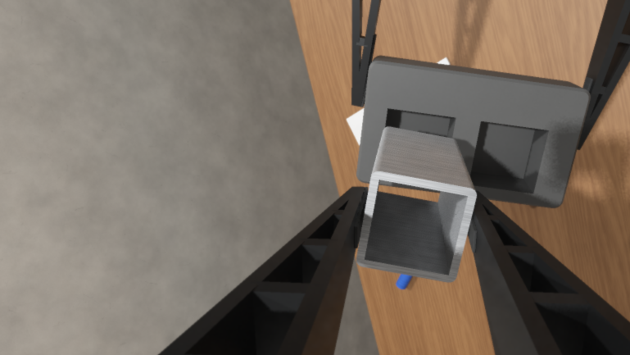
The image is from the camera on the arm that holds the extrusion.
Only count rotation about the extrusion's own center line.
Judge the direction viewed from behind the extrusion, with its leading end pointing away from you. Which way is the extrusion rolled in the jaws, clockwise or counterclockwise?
clockwise
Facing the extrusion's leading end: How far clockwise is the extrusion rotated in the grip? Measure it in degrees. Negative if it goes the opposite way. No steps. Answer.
-9
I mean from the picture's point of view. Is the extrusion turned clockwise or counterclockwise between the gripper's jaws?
clockwise
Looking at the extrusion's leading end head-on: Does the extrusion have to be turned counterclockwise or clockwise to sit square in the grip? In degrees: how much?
clockwise, 9°
